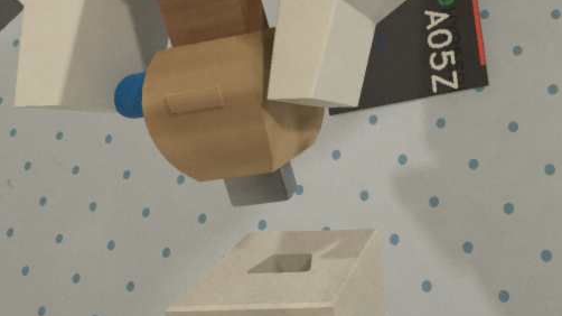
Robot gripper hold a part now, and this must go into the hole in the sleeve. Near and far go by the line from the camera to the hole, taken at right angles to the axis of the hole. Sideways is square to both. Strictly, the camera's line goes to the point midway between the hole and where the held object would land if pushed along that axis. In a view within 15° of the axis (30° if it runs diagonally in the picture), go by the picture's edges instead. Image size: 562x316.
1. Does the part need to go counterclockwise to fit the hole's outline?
Yes

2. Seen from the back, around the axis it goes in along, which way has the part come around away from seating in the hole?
Clockwise

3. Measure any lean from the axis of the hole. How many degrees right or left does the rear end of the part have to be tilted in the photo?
7.7° right.

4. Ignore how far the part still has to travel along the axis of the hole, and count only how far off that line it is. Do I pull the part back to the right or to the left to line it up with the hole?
right

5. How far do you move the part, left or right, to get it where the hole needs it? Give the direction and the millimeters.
0.8 mm right

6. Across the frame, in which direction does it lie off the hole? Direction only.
left

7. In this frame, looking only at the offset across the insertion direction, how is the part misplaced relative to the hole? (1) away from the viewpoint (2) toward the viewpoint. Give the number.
2
